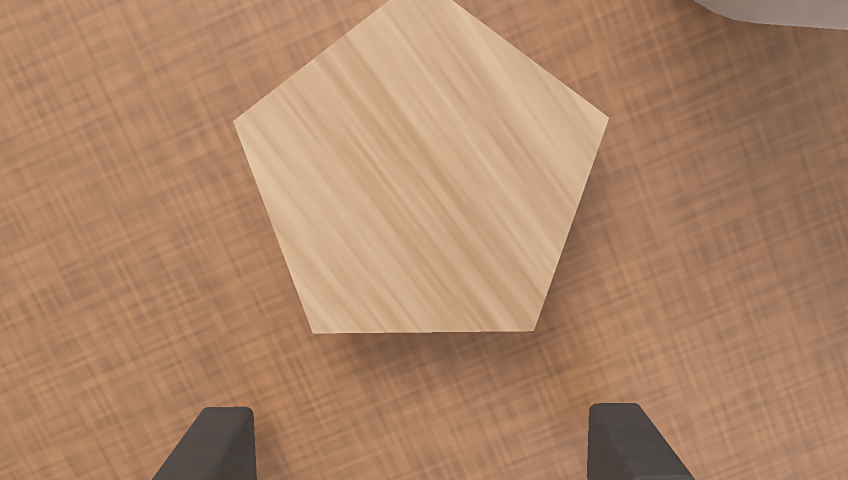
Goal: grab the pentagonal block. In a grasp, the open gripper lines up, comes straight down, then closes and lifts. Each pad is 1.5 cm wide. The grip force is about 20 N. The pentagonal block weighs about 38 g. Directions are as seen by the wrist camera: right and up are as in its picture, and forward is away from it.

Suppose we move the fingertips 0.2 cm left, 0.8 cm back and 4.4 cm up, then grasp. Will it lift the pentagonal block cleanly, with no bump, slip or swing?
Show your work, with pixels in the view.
Open fingertips: (234, 235) and (583, 232)
Their height above the table: 1.1 cm
Way in: clear.
The fingers overlap it by 1.0 cm from their tips.
Width at the pads: 5.6 cm
Once gripped, the pads press on it about 20° from head-on.
Weight: about 38 g
Center of mass: (421, 175), 1.1 cm horizontally from the middle of where it's gripped
The pads can hold that.
Answer: Yes.
